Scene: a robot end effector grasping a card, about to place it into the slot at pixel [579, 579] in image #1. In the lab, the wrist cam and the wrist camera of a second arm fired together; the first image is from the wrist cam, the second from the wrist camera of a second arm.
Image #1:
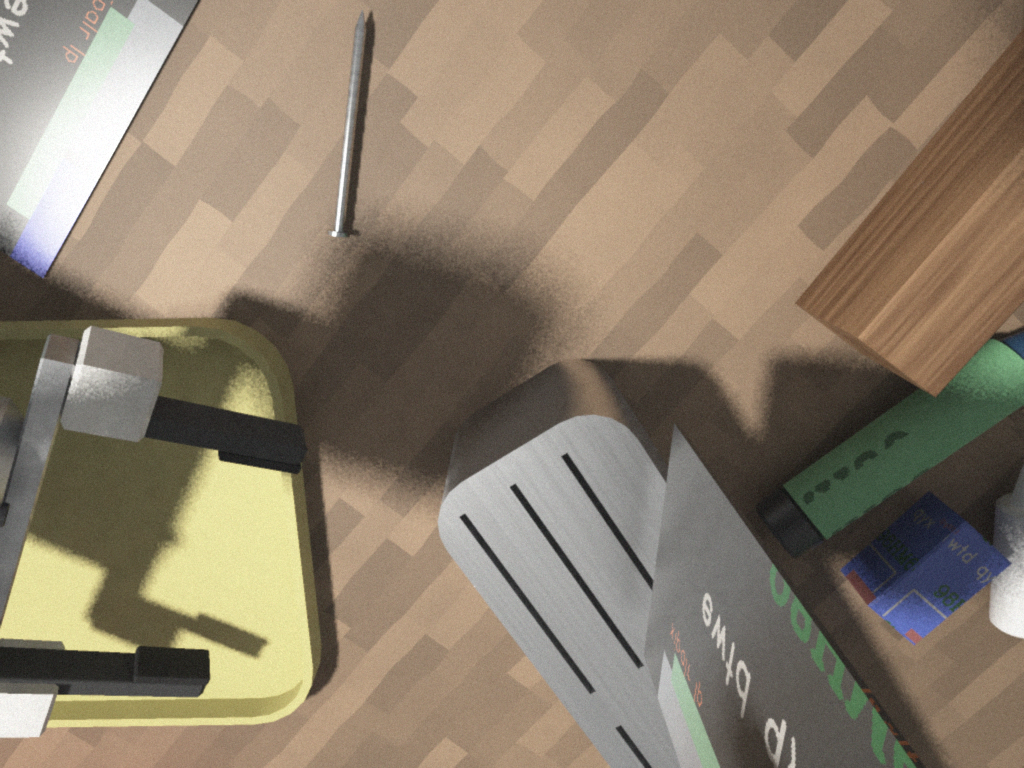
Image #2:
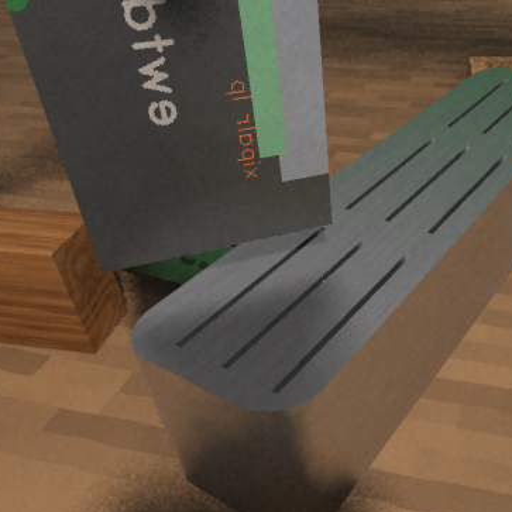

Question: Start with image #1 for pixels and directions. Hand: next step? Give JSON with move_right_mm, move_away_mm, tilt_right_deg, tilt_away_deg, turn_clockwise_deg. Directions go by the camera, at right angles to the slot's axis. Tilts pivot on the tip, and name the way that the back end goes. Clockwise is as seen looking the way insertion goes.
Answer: {"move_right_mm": -18.5, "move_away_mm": 8.9, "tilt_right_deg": -3, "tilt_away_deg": -2, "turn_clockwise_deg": -36}
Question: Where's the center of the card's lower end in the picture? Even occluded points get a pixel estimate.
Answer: (660, 545)
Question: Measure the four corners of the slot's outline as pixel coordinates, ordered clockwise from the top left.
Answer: (511, 489), (517, 486), (642, 663), (636, 666)
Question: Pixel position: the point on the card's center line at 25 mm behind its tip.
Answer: (693, 617)
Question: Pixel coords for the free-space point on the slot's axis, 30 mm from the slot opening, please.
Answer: (592, 667)
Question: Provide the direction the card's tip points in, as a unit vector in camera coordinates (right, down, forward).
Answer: [-0.05, -0.31, 0.95]
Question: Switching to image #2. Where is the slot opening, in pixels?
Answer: (303, 296)
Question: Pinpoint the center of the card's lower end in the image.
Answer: (222, 247)
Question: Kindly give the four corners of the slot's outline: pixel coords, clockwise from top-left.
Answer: (223, 364), (360, 241), (366, 242), (229, 367)
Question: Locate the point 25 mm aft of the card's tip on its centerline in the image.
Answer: (201, 140)
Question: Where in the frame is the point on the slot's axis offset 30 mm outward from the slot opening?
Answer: (289, 175)
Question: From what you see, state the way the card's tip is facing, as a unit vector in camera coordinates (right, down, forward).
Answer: [0.04, 0.78, 0.62]
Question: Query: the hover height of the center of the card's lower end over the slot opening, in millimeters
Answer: 8.4 mm
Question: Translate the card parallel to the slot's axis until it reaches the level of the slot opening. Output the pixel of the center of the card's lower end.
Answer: (229, 276)
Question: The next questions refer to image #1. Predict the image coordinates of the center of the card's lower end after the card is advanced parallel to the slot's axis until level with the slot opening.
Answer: (652, 525)
